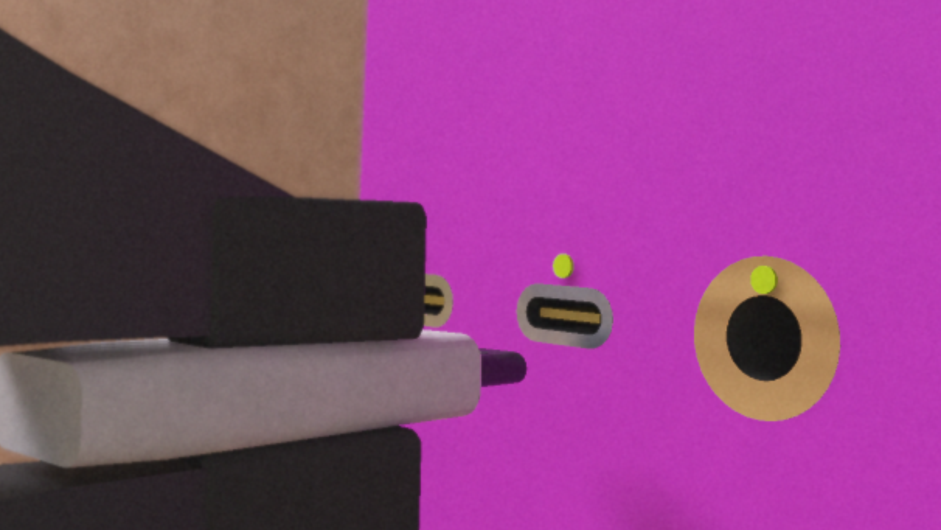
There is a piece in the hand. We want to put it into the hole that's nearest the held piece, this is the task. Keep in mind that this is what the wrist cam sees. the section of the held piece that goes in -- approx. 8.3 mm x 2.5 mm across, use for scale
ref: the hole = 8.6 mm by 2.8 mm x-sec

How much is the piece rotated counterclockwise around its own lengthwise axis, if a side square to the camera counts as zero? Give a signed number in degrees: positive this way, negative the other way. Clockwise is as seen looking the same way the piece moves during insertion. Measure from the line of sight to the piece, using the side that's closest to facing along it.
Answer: -10
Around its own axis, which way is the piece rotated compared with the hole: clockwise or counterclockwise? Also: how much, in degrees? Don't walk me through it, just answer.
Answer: counterclockwise, 1°
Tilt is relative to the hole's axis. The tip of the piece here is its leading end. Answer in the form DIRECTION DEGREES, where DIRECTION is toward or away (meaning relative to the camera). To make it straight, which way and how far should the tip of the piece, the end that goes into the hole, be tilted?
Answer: toward 6
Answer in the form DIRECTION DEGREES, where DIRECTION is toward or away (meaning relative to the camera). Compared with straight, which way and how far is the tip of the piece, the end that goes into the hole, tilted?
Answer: away 6
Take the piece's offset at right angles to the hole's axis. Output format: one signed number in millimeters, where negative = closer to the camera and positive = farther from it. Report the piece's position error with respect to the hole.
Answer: 2
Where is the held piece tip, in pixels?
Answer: [488, 363]
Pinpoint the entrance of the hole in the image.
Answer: [563, 315]
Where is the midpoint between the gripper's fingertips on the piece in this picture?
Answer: [394, 379]
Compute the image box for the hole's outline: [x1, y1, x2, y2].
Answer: [526, 296, 601, 335]
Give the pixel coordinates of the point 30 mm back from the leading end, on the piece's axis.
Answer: [178, 393]
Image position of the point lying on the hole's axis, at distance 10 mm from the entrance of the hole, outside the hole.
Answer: [477, 317]
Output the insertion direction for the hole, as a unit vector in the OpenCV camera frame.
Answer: [0.76, 0.03, 0.65]
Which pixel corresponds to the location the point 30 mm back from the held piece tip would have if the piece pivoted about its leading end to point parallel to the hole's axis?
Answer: [154, 385]
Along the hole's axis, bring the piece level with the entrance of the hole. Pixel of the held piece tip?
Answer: [549, 359]
